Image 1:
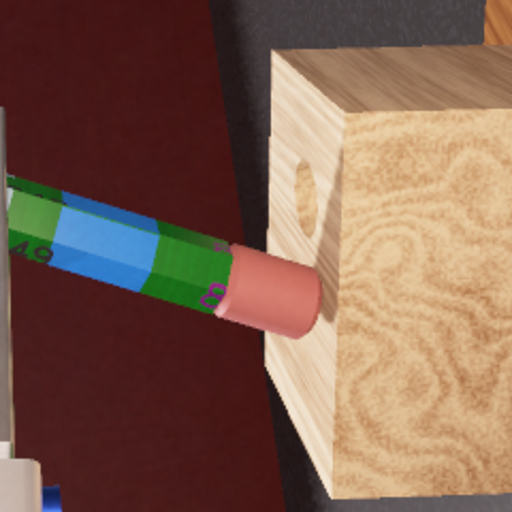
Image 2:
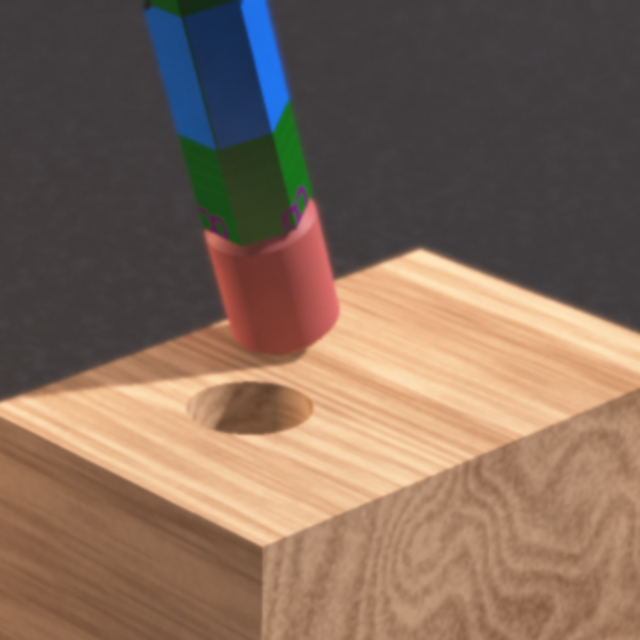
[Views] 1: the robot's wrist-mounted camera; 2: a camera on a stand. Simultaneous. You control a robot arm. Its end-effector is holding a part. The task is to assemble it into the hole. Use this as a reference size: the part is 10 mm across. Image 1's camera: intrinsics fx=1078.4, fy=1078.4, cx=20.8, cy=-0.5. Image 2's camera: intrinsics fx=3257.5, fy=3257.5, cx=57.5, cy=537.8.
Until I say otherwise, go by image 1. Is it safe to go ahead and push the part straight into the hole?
Not yet. Tilt the part's tail end 18 deg down in the image and 6 deg away from the camera, pivoting on its leading end. Move the part 14.5 mm up in the image and 2.6 mm away from the camera. Then push it straight in.
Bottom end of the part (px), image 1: (310, 305)
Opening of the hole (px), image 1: (305, 198)
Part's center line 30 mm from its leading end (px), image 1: (101, 241)
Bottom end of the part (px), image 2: (287, 326)
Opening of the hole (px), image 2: (249, 407)
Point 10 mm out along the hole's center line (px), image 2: (250, 301)
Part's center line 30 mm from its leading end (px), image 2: (216, 52)
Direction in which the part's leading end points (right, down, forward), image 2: [0.24, 0.73, 0.64]
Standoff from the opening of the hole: 1.4 mm
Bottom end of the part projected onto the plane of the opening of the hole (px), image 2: (287, 341)
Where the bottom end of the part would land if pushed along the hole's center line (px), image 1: (320, 304)
